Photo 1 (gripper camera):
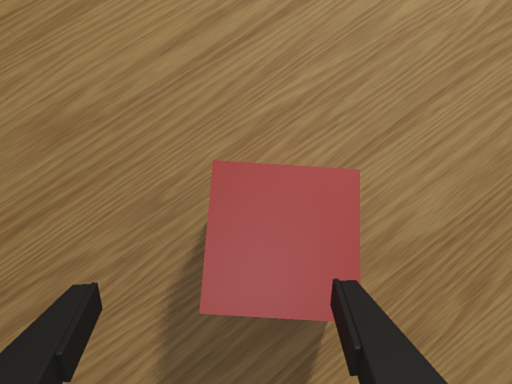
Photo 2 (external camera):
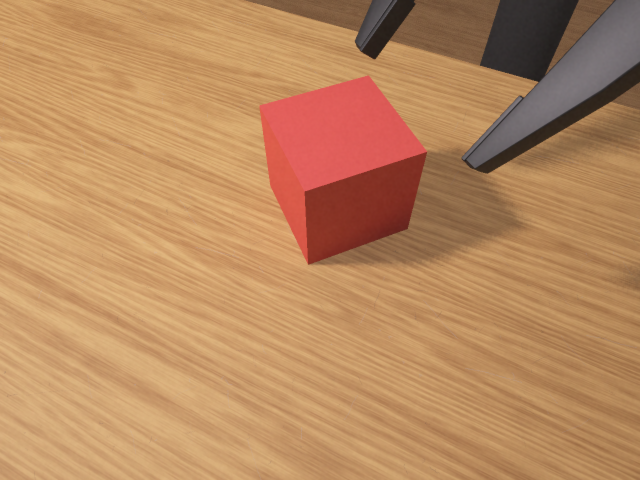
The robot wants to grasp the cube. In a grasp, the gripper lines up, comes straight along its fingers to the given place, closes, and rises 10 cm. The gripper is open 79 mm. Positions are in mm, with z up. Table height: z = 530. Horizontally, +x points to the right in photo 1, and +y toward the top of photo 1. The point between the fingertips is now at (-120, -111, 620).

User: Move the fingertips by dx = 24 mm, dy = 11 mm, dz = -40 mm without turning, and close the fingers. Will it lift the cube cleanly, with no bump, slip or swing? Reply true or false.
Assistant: true

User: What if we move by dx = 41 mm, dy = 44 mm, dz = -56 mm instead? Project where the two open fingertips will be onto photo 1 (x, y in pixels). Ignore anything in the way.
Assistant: (228, 204) and (385, 202)

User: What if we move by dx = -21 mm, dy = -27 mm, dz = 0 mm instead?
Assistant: (28, 382) and (272, 377)

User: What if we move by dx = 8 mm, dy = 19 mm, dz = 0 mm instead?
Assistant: (128, 238) and (350, 235)

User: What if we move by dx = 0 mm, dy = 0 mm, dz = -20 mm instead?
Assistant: (118, 295) and (320, 292)

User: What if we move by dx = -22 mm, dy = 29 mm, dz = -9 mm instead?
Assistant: (56, 215) and (265, 213)

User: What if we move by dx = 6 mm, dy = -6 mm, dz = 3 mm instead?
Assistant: (113, 312) and (350, 308)

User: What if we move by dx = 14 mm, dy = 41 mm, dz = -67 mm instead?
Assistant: (177, 214) and (328, 212)

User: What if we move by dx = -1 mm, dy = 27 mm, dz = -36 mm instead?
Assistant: (130, 233) and (309, 230)
